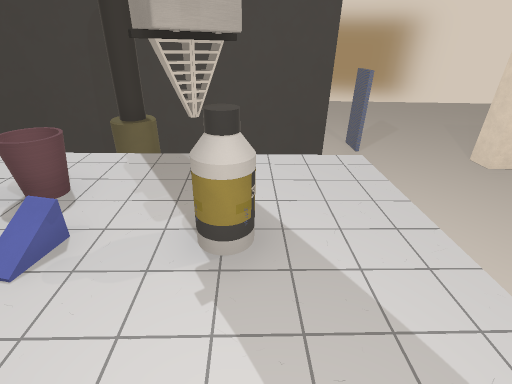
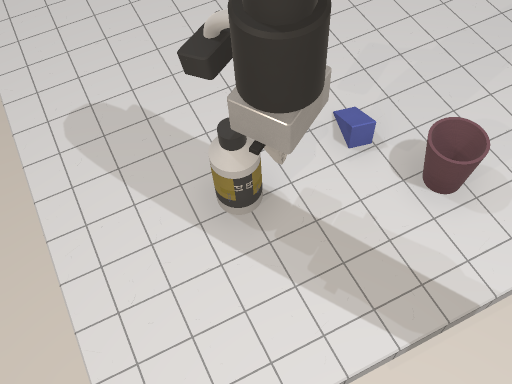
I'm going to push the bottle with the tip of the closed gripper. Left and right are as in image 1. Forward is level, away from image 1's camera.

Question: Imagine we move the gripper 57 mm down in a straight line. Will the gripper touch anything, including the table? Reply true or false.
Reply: false
